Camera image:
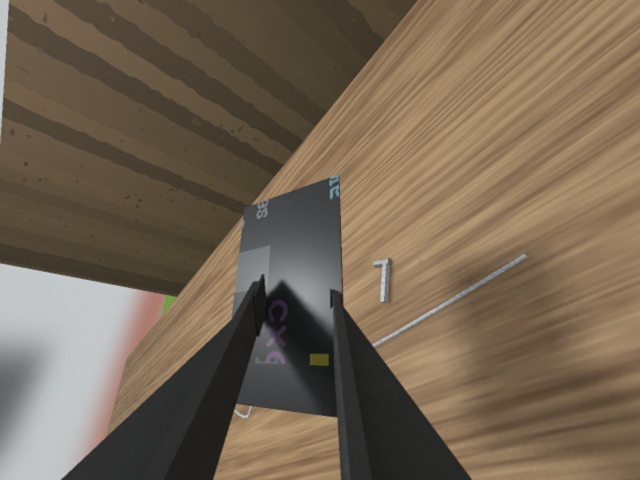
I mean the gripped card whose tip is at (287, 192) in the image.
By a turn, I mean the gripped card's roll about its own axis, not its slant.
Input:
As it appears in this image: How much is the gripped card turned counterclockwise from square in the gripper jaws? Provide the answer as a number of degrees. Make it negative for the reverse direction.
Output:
32
